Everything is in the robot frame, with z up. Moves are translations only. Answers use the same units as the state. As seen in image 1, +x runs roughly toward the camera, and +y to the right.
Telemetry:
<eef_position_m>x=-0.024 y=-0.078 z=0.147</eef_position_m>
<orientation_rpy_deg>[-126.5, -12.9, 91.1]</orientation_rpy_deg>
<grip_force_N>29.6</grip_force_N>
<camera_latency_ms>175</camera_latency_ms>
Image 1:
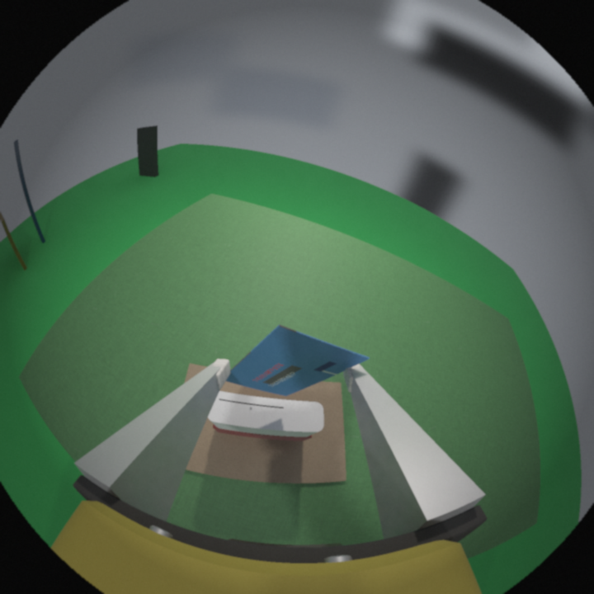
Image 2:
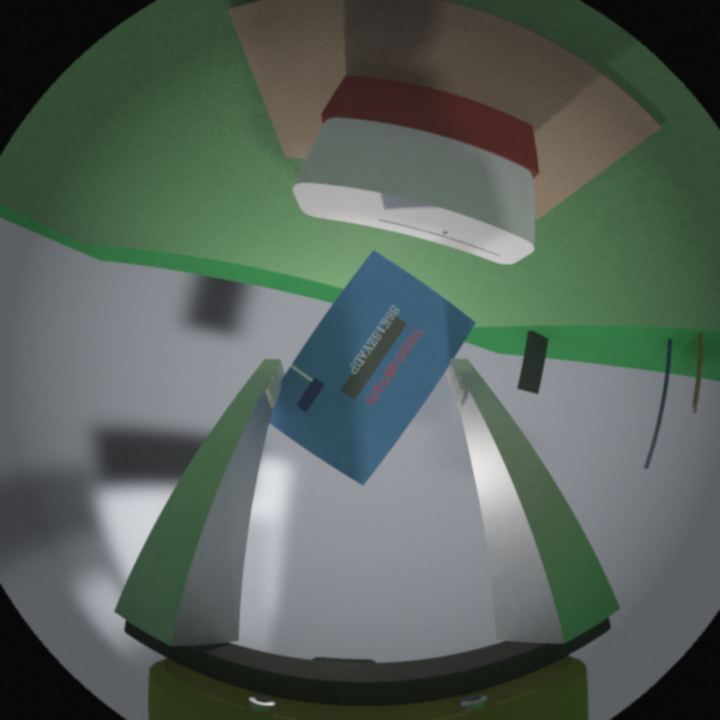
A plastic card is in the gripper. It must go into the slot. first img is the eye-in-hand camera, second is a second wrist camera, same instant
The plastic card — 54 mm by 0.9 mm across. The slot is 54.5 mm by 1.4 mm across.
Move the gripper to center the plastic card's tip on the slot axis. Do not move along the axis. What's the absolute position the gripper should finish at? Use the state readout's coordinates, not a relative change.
x=-0.017 y=-0.080 z=0.147
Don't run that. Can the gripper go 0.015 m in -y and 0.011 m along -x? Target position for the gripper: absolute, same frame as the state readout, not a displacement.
x=-0.035 y=-0.093 z=0.147
